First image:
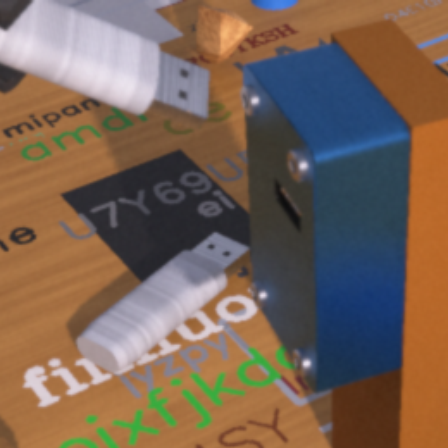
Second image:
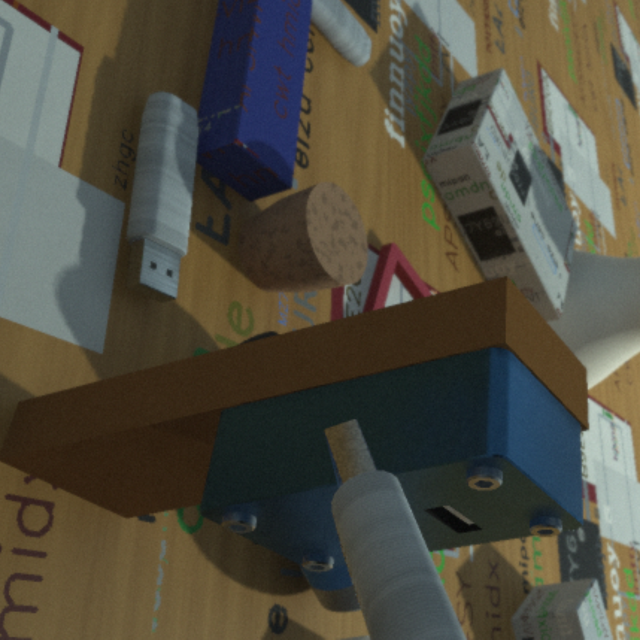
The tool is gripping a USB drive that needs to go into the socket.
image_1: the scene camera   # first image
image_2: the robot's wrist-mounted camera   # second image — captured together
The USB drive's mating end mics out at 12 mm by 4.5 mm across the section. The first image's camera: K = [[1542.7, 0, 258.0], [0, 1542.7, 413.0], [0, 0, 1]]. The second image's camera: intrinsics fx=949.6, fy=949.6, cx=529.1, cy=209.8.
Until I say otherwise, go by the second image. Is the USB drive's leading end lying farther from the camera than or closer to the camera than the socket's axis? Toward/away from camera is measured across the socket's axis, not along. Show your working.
The second image: leading end at x=347, y=456, socket at x=453, y=519
The first image: leading end at x=203, y=100, socket at x=287, y=205
Let g be the gap along the axis, d the offset away from the second image's camera, and s the offset to the right in the second image
s ≈ -16.5 mm
In the second image it looks -7.8 mm out along the axis: 0.94 g + 0.34 d + 0.02 s = -7.8
In the first image it looks -23.7 mm across the axis (down is positive): 0.94 d - 0.33 s = -23.7
Solving: g = 3.3 mm, d = -31.0 mm
So: closer
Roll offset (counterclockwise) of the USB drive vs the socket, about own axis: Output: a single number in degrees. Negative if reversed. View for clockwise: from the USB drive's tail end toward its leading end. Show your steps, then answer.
Across its leading end, its midline runs from x=331, y=461 to x=363, y=450
Matched to the socket, that would run from x=334, y=466 to x=361, y=445
So it's rolled about 25° clockwise
So: -25
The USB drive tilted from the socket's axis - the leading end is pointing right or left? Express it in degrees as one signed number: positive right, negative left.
-20
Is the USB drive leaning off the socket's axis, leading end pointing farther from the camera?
yes
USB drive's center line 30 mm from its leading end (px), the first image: x=62, y=45
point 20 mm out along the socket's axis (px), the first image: x=183, y=233
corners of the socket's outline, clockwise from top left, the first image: x=274, y=176, x=300, y=213, x=300, y=234, x=275, y=198
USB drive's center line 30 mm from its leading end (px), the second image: x=412, y=628
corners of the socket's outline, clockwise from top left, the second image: x=422, y=509, x=448, y=505, x=483, y=529, x=458, y=533
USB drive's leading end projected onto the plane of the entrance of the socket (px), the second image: x=350, y=434
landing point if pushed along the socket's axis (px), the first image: x=218, y=97
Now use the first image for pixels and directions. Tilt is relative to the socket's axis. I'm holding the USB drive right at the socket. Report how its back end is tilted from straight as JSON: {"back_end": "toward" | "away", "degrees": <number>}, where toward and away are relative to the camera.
{"back_end": "toward", "degrees": 11}
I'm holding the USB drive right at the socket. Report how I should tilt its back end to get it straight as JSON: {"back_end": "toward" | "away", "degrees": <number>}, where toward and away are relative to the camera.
{"back_end": "away", "degrees": 11}
